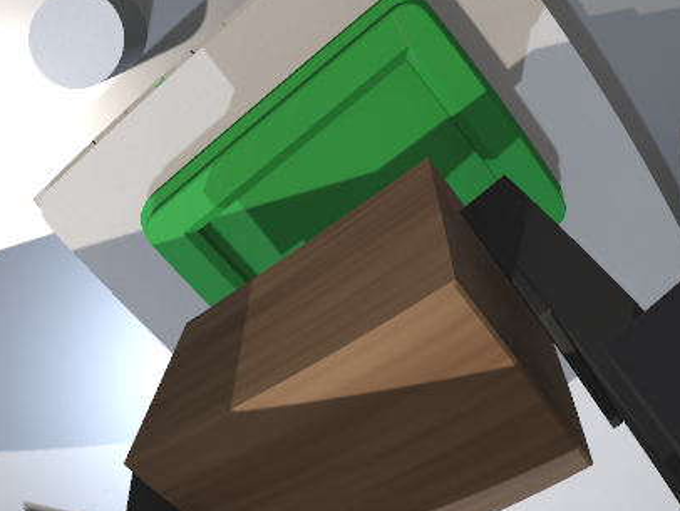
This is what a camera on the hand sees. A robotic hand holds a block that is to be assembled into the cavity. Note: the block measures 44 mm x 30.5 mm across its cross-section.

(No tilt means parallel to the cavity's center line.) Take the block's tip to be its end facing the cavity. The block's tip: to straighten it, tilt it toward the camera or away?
Away, by 5°.
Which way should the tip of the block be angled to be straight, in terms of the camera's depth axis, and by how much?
Away from the camera, 5°
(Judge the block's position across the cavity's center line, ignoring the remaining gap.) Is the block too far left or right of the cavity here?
left
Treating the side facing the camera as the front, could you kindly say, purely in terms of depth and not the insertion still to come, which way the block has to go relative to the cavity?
Toward the front
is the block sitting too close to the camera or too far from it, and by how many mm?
too far from the camera, 4.7 mm
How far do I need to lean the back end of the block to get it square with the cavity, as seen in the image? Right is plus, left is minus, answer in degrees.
9°
